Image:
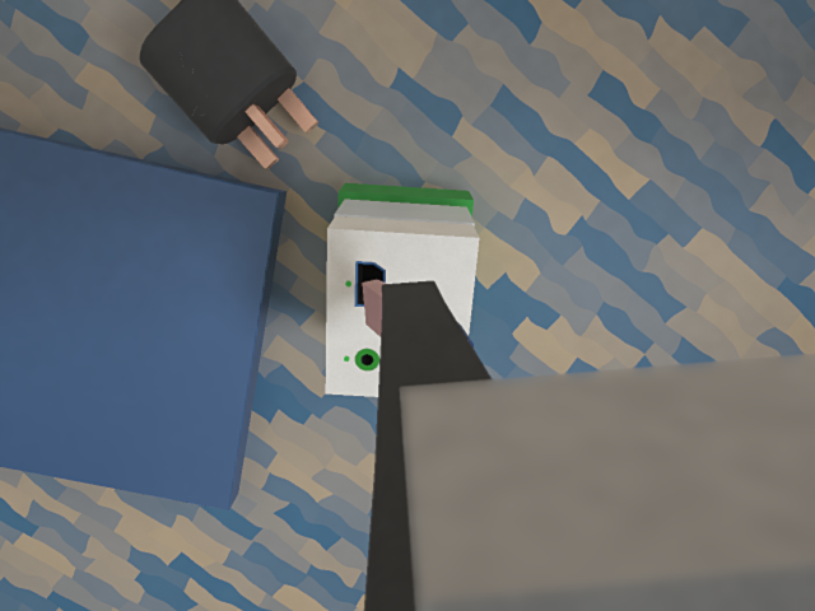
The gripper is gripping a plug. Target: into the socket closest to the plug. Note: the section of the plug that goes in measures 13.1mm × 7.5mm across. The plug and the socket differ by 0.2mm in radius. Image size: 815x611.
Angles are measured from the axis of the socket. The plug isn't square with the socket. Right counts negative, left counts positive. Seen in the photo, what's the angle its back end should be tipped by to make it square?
28°
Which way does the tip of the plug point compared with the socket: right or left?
Left
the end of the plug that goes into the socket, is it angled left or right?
left
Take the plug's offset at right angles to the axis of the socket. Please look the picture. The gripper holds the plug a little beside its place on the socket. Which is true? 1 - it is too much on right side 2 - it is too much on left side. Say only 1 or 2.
1
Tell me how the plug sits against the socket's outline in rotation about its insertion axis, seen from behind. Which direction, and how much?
Counterclockwise, 7 degrees
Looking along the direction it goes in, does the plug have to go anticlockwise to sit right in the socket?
No
